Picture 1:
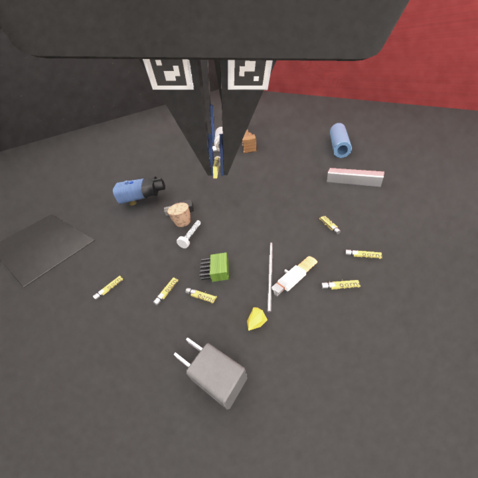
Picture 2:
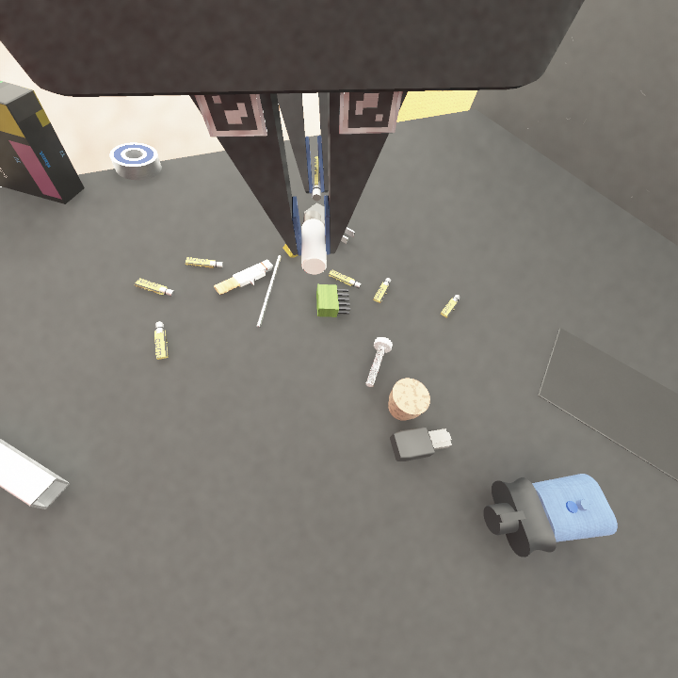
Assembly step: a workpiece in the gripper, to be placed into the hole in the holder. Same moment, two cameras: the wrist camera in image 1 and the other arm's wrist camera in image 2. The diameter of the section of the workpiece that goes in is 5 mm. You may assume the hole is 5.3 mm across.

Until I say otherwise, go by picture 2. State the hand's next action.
Tilt the workpiece's rear end 6 degrees further from the camera, pivoting on its tip. Shift the workpiece 2.5 mm to the left and 2.5 mm nearer to the camera. Then slide it straight in.
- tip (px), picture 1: (217, 159)
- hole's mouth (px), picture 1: (221, 146)
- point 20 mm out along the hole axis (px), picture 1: (220, 155)
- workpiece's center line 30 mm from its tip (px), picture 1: (215, 172)
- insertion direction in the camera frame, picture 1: [-0.04, -0.64, 0.77]
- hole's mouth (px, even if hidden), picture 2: (312, 217)
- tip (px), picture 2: (316, 197)
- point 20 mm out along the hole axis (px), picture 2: (312, 194)
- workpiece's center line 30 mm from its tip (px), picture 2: (316, 162)
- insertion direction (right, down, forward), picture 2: [0.06, 0.85, -0.52]
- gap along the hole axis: 20.4 mm
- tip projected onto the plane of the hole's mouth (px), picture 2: (317, 221)
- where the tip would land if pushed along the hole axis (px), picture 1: (218, 149)
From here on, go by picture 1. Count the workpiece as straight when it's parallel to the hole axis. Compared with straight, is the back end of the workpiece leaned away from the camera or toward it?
Toward the camera
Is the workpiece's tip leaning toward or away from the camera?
It's leaning away from the camera.
